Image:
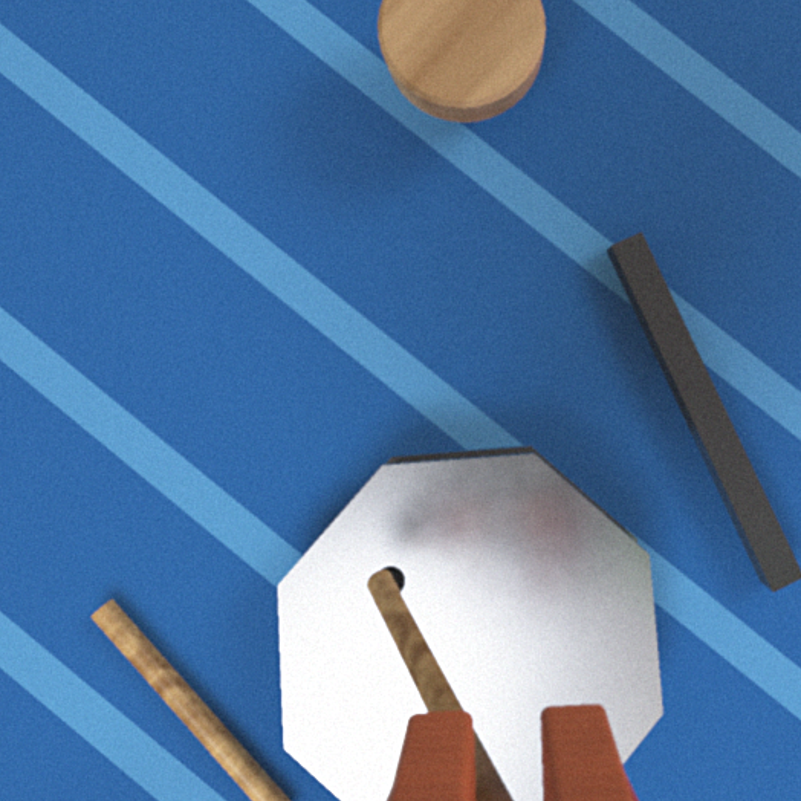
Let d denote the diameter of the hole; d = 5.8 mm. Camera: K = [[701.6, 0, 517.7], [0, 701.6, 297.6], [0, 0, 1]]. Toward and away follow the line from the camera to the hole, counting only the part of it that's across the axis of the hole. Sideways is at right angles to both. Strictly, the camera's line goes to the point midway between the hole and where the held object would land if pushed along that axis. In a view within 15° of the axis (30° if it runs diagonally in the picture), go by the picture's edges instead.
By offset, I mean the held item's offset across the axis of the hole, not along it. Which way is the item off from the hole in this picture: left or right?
left
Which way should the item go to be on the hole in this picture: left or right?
right
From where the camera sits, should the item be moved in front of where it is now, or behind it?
behind
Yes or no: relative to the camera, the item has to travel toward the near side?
No
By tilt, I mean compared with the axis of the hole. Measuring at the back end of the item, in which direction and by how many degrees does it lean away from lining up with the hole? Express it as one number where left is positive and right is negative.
-33.8°
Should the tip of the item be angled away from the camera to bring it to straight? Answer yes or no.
yes
